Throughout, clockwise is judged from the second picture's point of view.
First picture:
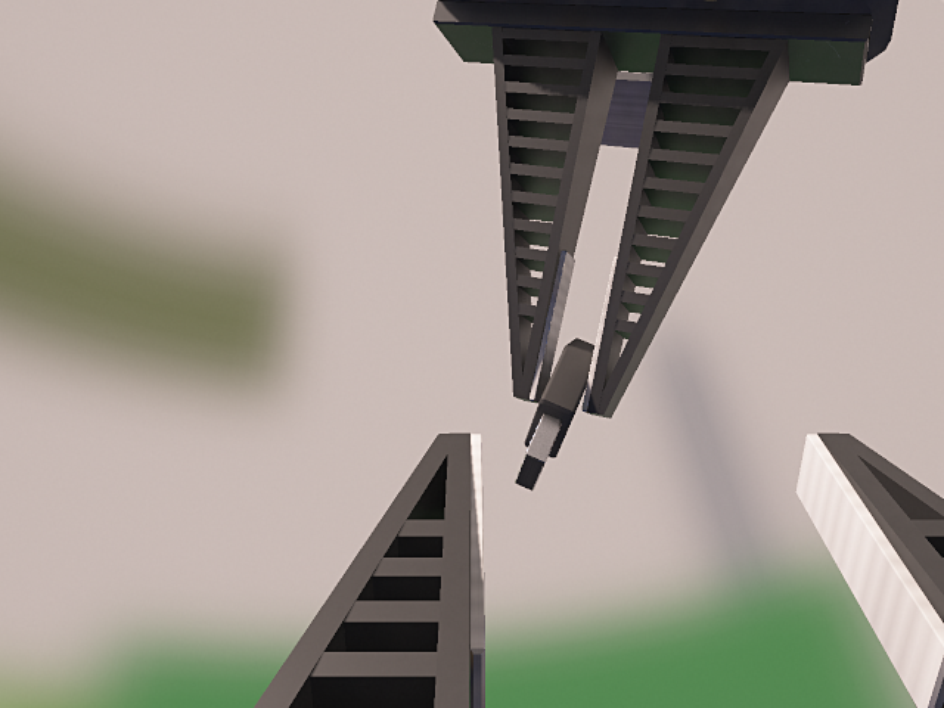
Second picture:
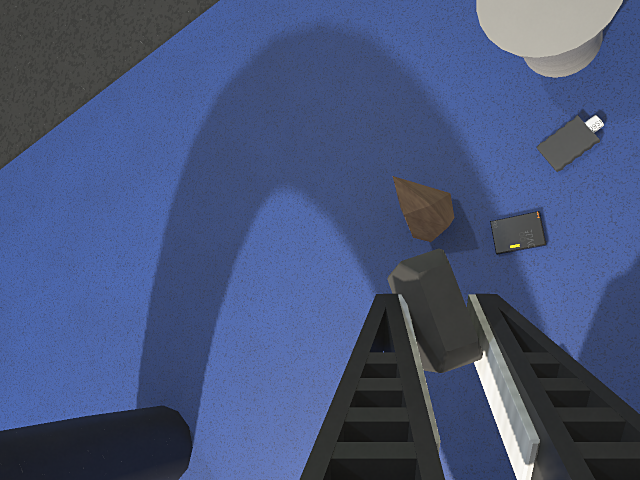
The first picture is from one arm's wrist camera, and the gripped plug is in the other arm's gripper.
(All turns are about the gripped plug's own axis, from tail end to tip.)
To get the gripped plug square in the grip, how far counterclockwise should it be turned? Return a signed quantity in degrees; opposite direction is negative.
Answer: -19
